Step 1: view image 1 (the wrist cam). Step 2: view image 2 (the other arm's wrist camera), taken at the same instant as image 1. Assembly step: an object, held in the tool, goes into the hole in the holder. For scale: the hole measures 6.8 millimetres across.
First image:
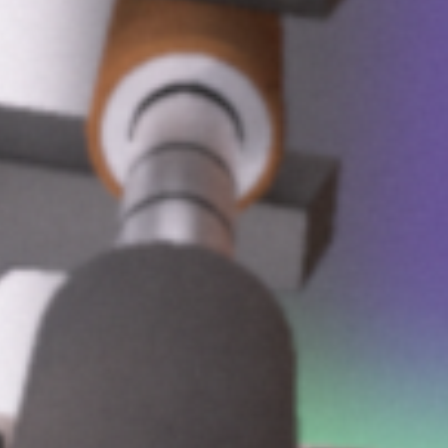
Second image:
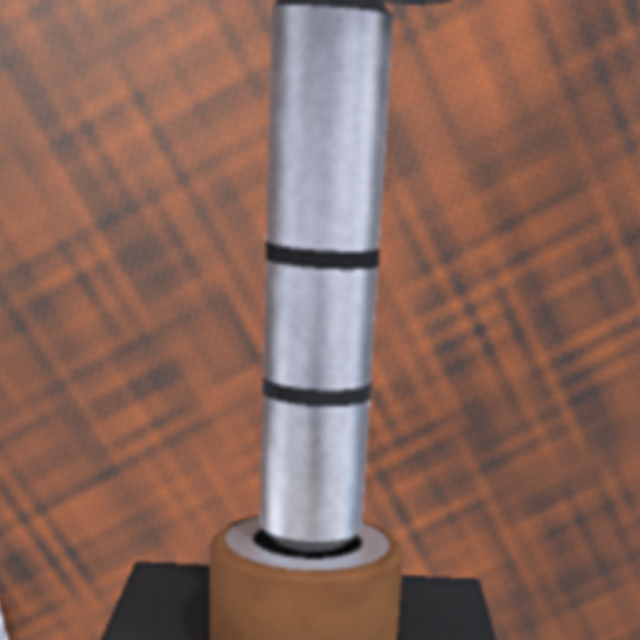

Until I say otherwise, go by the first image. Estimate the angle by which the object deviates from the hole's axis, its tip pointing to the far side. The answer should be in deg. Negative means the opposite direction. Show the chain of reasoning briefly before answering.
If it were straight, the object would be seen about 20° from end-on
It's seen about 20° from end-on
Its back end leans 20 - 20 = 0°
So: 0
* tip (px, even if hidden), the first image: [186, 139]
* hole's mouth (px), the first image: [186, 136]
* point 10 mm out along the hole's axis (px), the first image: [180, 199]
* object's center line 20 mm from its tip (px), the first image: [172, 276]
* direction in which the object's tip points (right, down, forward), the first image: [0.02, -0.51, 0.86]
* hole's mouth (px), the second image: [307, 540]
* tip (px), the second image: [310, 538]
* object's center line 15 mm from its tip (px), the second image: [321, 289]
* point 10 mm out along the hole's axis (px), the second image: [314, 379]
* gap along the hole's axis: 0.2 mm
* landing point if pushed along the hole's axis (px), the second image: [310, 540]
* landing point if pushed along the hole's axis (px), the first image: [186, 139]
